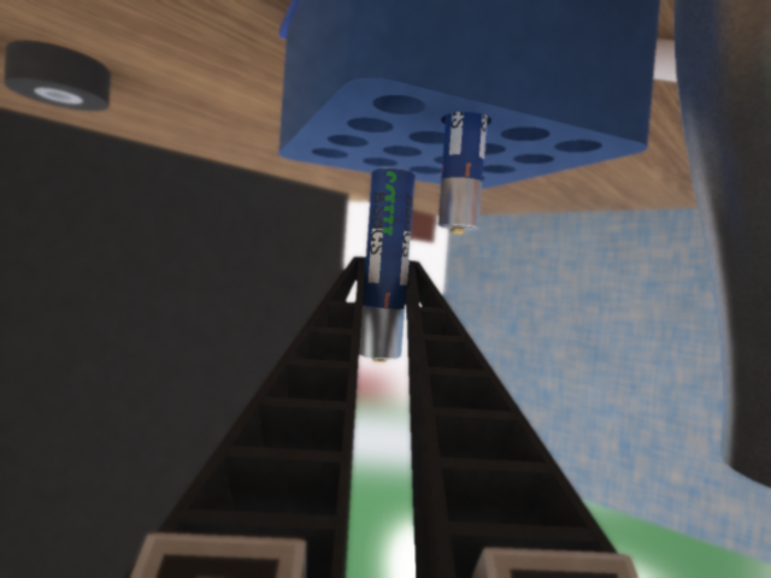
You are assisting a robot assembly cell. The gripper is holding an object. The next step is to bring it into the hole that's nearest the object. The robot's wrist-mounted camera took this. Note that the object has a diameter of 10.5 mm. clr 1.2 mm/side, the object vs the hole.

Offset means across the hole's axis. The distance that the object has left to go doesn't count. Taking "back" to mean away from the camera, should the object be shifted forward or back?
back

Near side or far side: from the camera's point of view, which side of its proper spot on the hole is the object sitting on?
Near side

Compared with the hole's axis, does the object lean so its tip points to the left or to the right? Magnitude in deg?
0 degrees

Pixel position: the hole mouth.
(399, 105)

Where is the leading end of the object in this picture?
(393, 172)

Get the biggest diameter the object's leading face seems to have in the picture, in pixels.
42

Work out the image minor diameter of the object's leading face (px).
9

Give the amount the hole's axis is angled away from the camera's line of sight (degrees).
71

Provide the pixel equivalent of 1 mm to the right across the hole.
4.2

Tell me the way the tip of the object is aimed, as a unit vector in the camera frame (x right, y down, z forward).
[0.07, -1.00, -0.03]

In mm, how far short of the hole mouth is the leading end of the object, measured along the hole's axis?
16.4 mm

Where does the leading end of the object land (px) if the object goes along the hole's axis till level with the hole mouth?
(398, 103)

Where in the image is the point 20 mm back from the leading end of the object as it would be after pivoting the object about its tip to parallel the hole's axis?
(387, 256)
